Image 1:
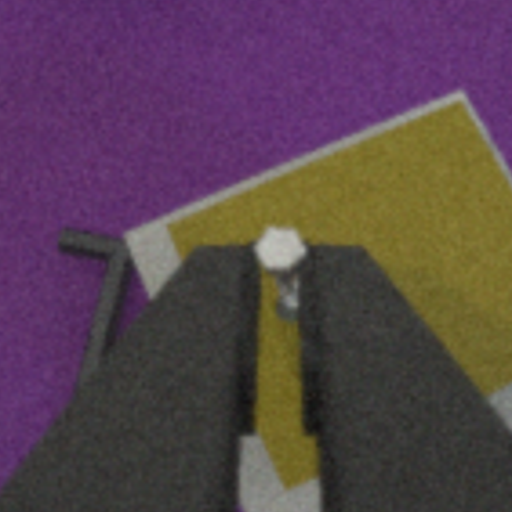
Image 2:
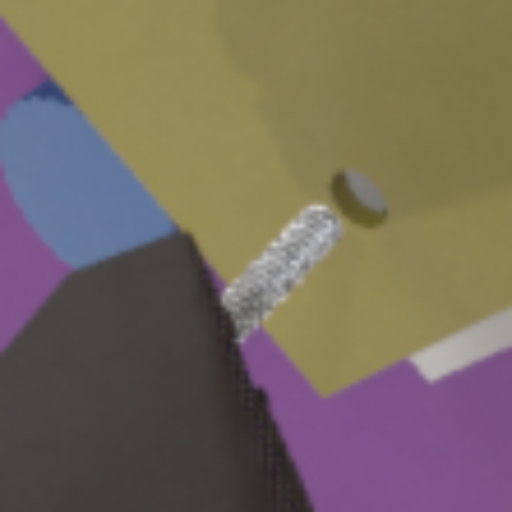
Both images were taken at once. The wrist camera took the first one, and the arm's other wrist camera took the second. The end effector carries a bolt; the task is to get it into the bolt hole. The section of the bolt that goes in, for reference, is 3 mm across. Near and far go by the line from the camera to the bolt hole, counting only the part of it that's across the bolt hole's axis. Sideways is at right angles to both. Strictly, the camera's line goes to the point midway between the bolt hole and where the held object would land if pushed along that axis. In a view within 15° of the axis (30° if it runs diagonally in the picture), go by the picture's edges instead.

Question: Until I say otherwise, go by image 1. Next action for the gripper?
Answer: Tilt the bolt's back end 3 degrees to the right, pivoting on its tip. Then push it straight in.
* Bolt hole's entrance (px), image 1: (291, 306)
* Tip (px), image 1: (293, 299)
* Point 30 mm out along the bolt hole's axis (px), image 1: (286, 239)
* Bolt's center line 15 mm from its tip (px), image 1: (284, 268)
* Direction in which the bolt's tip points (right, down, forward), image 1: [0.08, 0.27, 0.96]
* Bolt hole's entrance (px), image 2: (358, 199)
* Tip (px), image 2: (325, 221)
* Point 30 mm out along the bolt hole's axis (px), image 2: (53, 483)
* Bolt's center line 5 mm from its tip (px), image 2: (281, 267)
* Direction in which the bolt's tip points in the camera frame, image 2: [0.60, -0.64, 0.48]
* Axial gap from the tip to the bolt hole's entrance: 3.2 mm
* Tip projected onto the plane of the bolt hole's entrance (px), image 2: (354, 195)
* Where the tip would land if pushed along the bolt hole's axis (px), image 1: (293, 304)
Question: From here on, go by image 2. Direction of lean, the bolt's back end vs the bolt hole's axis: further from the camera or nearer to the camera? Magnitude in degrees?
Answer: 1 degree further
